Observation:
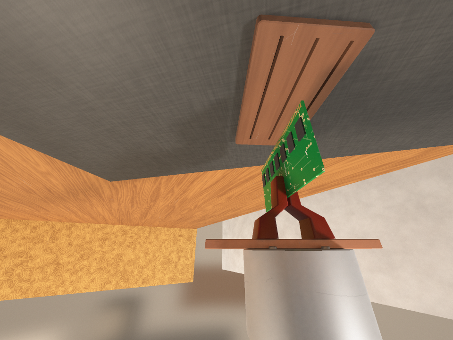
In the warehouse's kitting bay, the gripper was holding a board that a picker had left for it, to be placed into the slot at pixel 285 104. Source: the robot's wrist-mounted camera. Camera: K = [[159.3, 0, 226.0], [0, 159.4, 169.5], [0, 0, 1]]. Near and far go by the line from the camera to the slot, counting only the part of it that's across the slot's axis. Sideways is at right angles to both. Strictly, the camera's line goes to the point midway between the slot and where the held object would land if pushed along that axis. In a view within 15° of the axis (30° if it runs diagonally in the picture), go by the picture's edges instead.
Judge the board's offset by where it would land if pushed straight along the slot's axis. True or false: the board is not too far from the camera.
False

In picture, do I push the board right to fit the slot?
Yes

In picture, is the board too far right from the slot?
No

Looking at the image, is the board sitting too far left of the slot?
Yes
